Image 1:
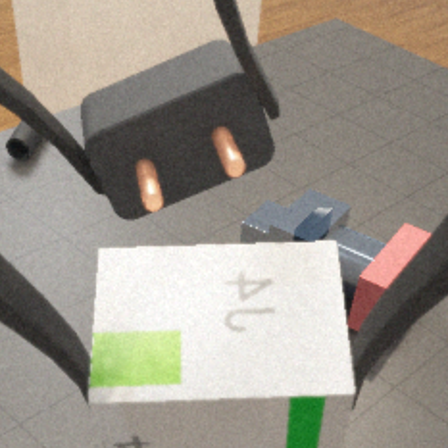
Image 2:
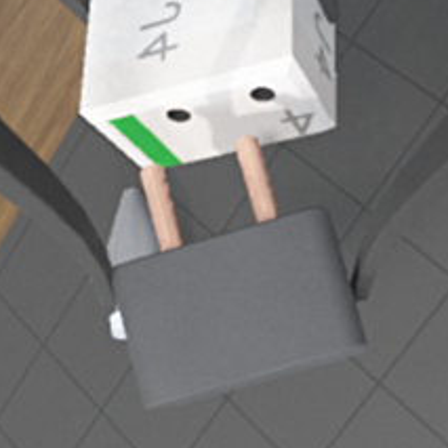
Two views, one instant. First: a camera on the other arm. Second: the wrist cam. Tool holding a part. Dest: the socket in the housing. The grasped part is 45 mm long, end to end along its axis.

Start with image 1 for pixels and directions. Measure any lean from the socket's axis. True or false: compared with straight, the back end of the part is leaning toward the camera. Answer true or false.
false
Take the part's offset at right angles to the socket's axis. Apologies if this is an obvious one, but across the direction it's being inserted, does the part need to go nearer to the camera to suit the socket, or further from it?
further
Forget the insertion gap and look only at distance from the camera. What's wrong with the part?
Too close to the camera.
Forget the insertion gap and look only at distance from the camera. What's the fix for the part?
Move it away from the camera.
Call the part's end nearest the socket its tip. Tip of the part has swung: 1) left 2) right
2
